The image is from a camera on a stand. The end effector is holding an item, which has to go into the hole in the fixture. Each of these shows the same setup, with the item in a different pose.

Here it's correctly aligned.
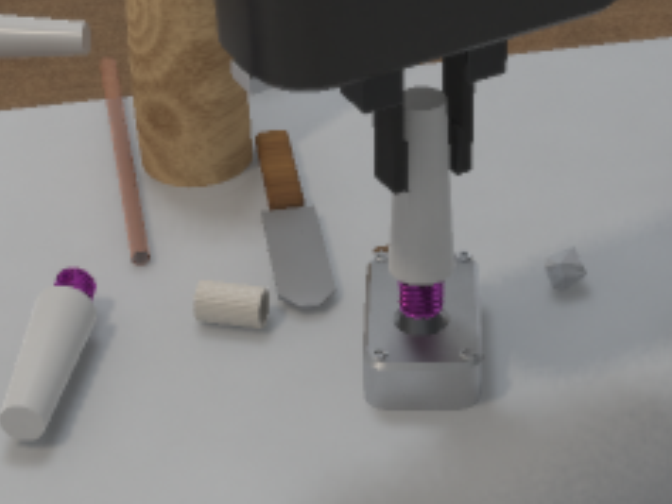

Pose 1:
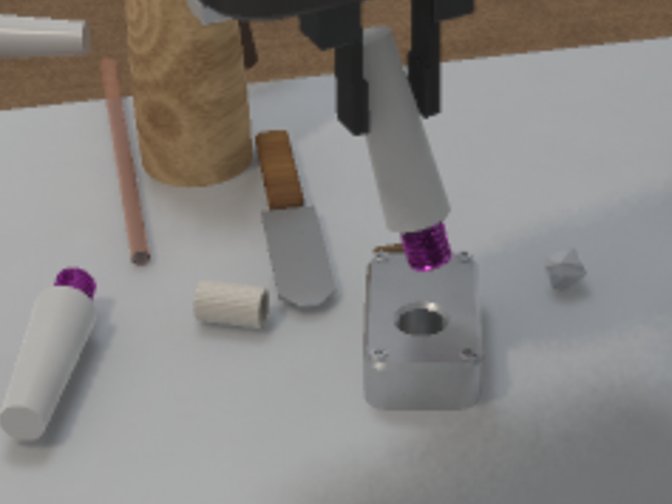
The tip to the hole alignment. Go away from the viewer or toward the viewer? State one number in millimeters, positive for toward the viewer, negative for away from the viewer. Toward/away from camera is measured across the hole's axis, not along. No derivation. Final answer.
0

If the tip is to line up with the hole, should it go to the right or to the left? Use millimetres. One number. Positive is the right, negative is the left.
-3

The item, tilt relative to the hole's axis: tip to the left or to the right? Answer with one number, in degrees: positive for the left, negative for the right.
-15

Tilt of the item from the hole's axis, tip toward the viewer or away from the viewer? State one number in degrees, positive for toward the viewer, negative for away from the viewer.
8
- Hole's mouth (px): x=421, y=318
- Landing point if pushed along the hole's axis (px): x=430, y=317
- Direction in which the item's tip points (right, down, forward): [0.27, 0.81, 0.52]

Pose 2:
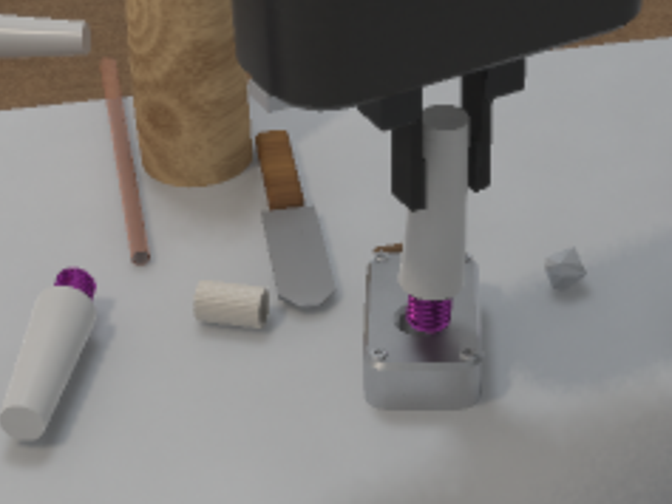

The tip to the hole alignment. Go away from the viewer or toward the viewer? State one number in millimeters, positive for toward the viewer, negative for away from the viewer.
-4

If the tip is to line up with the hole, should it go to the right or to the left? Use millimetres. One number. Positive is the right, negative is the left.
-3

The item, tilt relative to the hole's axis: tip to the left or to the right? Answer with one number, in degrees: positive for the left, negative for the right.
3

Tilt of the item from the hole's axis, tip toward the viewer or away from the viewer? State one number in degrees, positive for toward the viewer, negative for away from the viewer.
-2
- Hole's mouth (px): x=421, y=318
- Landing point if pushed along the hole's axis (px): x=428, y=325
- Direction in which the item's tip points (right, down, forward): [-0.03, 0.73, 0.69]

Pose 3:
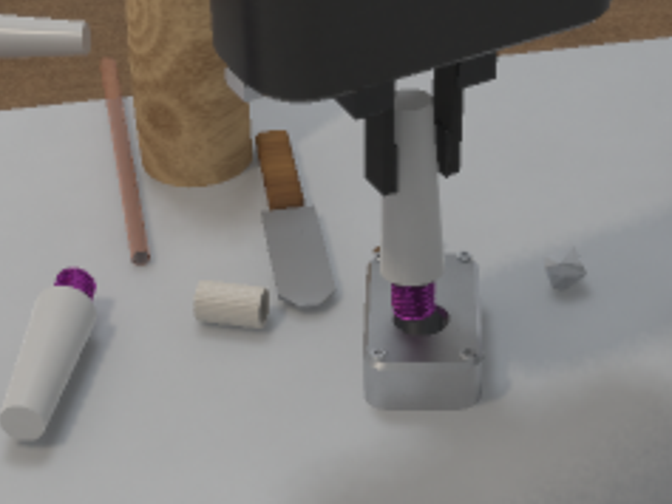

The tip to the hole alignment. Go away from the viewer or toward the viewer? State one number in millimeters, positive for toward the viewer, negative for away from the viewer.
5

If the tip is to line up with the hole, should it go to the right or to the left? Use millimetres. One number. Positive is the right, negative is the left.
3

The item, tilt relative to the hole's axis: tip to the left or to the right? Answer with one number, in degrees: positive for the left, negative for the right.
-1

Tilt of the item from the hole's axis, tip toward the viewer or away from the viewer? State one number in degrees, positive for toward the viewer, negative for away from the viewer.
2
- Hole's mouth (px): x=421, y=318
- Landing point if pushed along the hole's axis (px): x=413, y=310
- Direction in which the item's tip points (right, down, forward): [0.04, 0.78, 0.63]

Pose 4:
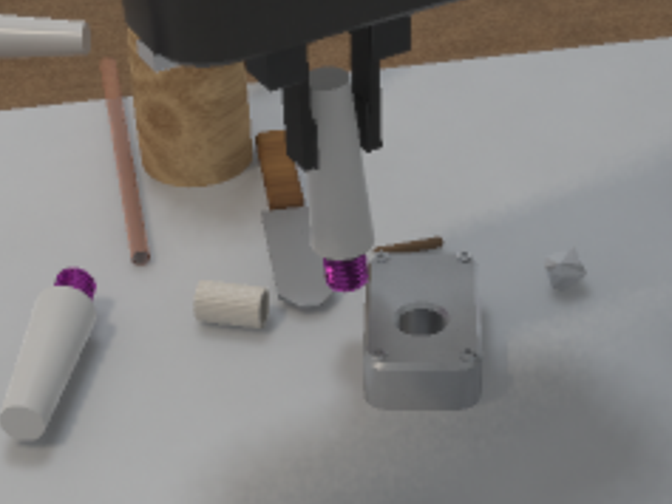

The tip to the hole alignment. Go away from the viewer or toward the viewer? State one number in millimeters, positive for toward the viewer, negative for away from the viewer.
17

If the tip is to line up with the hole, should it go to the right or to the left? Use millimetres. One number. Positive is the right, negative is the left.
26

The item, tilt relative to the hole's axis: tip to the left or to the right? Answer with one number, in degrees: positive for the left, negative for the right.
-3

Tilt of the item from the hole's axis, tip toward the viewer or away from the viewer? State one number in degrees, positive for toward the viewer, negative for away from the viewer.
-2
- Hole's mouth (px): x=421, y=318
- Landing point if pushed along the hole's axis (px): x=347, y=292
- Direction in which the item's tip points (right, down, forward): [0.08, 0.73, 0.68]

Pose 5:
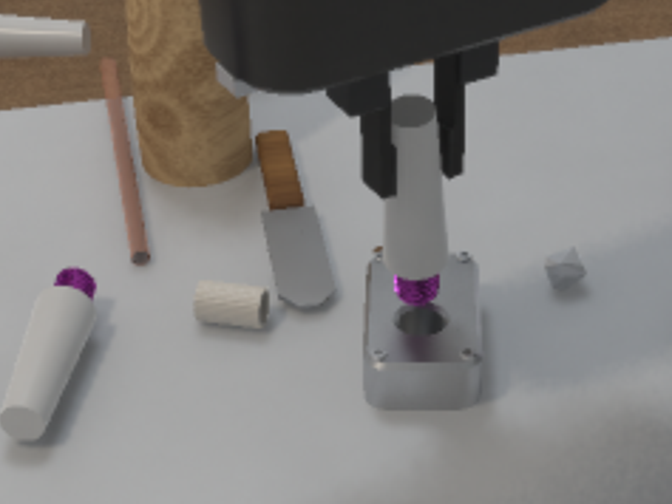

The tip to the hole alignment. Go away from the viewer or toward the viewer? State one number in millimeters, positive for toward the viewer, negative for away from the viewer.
4

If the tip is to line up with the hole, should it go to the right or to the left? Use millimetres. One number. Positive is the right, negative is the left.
1

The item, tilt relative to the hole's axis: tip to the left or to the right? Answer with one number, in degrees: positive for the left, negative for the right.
-1

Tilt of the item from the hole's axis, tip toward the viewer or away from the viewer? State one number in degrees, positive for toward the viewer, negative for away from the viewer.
-12
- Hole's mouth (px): x=421, y=318
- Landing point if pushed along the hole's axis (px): x=417, y=311
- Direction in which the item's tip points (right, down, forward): [0.06, 0.60, 0.80]
